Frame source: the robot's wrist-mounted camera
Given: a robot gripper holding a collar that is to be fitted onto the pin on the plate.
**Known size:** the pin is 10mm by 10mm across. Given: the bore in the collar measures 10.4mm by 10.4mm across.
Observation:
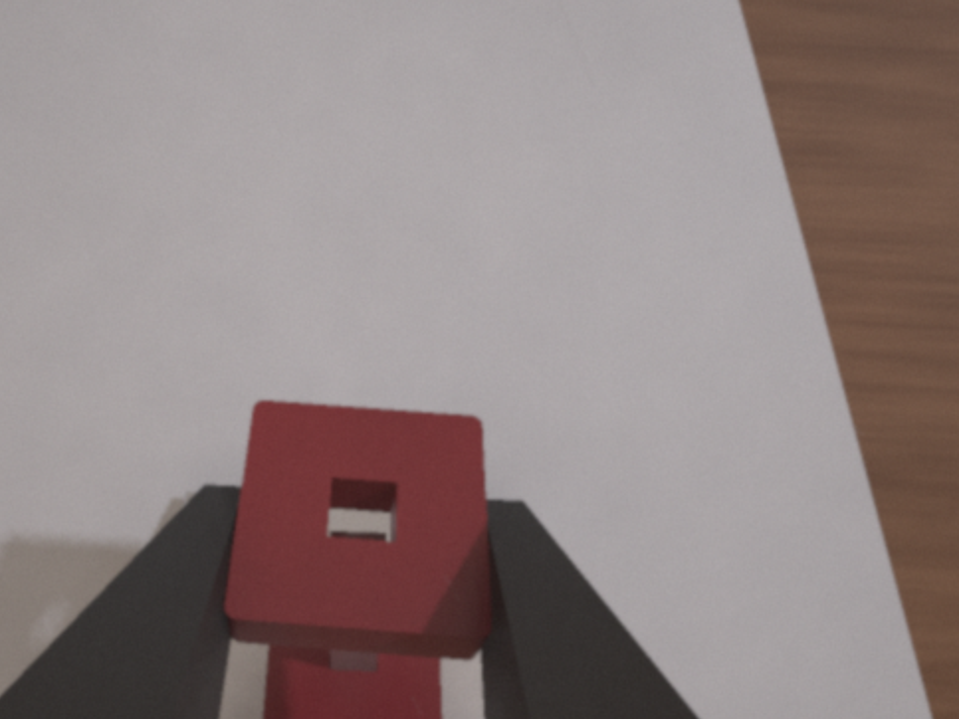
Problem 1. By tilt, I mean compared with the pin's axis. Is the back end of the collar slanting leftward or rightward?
It slants rightward.
